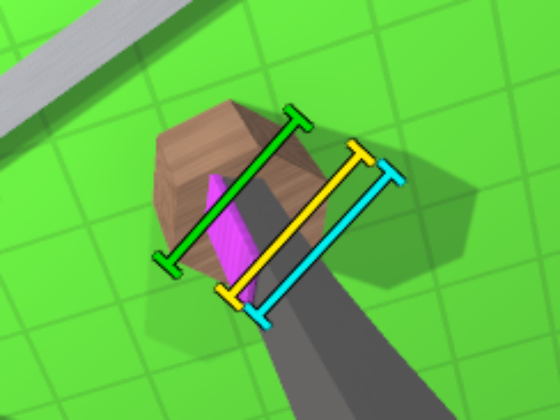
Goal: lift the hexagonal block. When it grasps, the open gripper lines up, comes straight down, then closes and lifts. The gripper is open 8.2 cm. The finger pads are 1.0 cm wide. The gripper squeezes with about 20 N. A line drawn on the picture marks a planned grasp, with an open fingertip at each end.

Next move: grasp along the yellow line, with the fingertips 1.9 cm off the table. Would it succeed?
No
